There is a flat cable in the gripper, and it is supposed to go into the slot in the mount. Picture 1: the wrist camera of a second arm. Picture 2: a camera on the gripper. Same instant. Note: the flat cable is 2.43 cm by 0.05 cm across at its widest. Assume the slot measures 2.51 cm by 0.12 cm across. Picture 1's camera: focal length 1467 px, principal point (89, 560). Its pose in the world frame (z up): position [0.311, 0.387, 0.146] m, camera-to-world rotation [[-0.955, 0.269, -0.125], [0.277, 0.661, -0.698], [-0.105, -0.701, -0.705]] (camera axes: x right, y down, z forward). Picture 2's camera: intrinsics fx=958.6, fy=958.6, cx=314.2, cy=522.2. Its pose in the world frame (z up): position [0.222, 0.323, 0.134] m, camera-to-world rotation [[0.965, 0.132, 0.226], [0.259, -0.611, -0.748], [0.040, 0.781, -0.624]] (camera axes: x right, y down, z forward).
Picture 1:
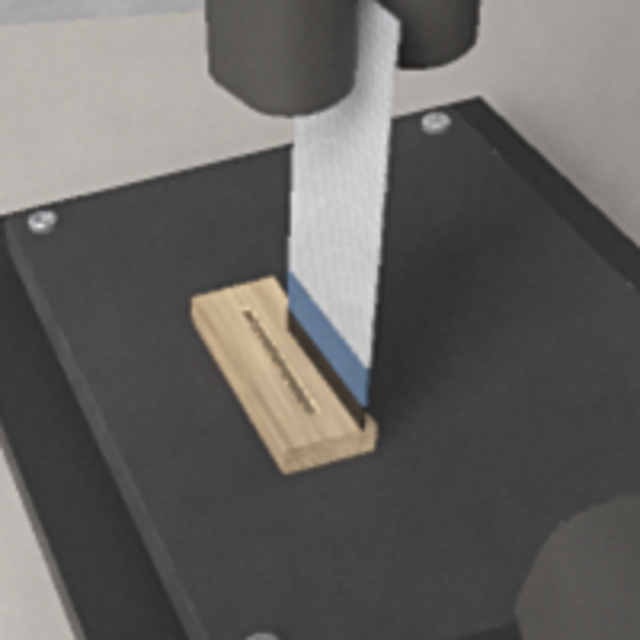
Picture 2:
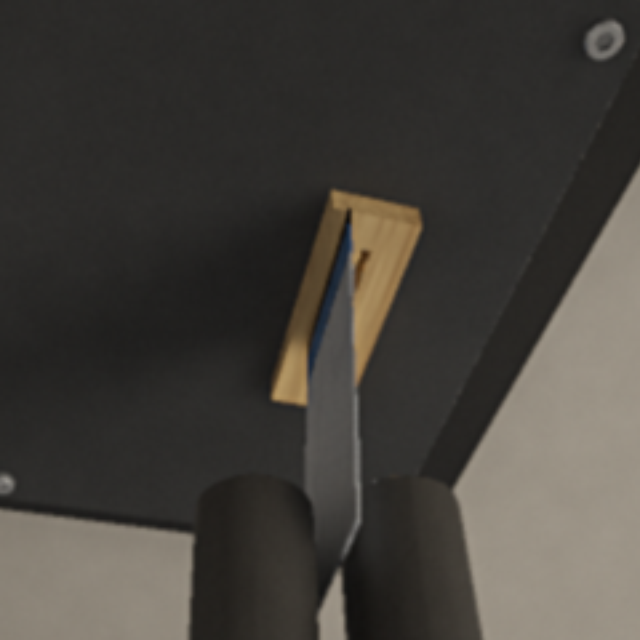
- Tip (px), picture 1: (323, 377)
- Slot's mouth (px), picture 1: (278, 358)
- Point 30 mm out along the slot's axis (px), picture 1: (274, 163)
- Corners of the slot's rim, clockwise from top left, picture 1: (242, 309), (250, 307), (317, 410), (308, 413)
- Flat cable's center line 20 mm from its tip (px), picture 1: (331, 249)
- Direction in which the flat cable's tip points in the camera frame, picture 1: [0.06, 0.72, 0.69]
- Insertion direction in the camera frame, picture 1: [0.11, 0.70, 0.71]
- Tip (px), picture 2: (327, 280)
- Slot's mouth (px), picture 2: (340, 320)
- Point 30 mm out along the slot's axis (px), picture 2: (353, 469)
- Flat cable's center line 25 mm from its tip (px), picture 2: (328, 401)
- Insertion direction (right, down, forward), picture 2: [-0.04, -0.78, 0.62]
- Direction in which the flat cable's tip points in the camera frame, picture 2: [0.01, -0.78, 0.63]
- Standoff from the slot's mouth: 0.2 mm
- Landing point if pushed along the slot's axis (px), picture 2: (327, 279)
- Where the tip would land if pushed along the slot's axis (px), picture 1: (323, 379)
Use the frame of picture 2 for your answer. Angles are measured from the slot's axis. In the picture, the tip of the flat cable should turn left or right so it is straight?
left
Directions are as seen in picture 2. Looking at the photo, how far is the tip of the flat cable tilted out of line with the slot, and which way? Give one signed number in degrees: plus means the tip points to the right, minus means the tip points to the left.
2.6°
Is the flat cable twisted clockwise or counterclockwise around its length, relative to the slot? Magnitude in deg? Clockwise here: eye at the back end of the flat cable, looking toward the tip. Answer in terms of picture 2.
1.6° counterclockwise
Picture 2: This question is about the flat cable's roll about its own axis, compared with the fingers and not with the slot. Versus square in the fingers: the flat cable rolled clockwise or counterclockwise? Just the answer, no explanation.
Clockwise
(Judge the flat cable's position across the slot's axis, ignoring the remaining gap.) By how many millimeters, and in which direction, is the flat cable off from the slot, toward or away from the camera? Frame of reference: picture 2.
7.7 mm toward the camera
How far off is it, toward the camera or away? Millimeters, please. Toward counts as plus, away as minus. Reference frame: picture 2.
+7.7 mm
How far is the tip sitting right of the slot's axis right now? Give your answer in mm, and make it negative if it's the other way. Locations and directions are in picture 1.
6.1
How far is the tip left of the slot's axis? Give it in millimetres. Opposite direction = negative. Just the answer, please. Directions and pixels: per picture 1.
-6.1
